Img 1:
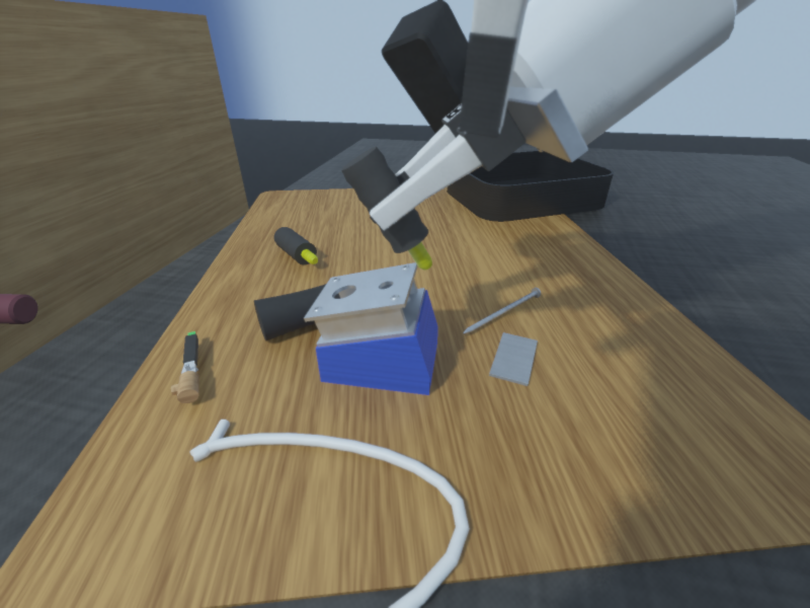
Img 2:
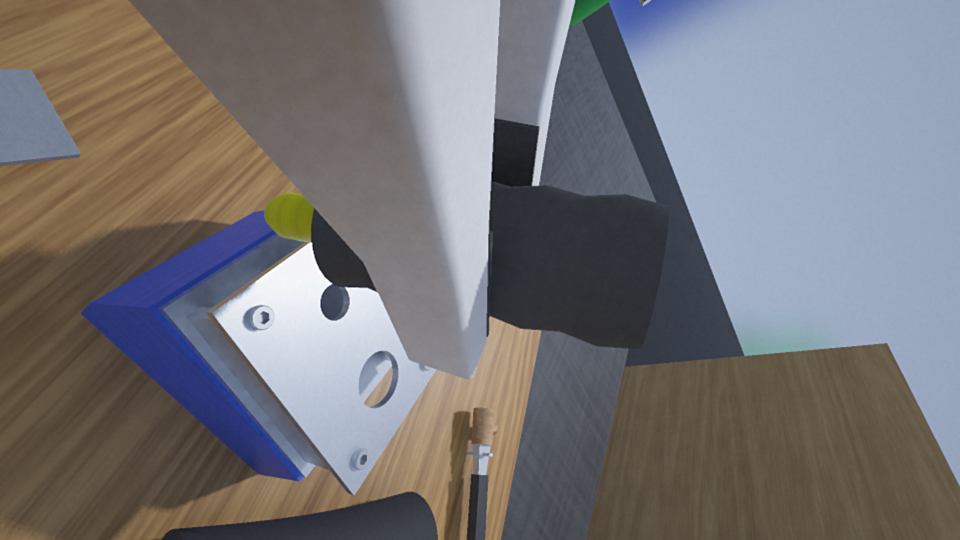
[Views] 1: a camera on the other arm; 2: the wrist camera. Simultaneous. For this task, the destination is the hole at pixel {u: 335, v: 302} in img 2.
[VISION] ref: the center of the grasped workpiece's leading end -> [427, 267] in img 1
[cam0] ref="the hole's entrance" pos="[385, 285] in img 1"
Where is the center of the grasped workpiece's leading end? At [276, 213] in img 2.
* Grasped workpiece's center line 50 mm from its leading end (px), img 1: [372, 179]
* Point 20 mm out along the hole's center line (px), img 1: [373, 250]
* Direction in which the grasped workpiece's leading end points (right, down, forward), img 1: [0.51, 0.74, 0.43]
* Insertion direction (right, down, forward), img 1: [0.27, 0.84, 0.48]
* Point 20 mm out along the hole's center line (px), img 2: [409, 305]
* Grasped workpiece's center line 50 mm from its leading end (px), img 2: [567, 263]
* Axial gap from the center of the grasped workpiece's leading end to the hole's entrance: 4.1 mm
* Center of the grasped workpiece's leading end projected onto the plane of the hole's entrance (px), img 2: [262, 215]
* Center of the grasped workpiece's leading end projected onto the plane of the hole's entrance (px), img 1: [429, 274]

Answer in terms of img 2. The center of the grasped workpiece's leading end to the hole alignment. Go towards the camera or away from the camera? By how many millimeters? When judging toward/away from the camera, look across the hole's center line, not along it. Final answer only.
Away, 15.3 mm

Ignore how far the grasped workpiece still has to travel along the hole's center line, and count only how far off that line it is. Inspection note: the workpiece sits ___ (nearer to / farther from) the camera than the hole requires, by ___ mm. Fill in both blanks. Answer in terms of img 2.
Nearer to, 15.3 mm

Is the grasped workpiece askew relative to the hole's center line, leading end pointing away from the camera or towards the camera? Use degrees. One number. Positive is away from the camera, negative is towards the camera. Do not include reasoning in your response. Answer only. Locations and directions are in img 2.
-11

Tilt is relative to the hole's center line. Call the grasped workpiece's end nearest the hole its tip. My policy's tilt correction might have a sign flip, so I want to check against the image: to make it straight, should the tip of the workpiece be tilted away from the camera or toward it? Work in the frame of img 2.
The tip should be tilted away from the camera.

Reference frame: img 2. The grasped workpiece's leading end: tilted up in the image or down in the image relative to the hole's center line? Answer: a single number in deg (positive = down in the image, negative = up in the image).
-11

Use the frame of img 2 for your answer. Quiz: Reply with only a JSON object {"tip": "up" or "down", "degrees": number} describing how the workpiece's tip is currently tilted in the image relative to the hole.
{"tip": "up", "degrees": 11}
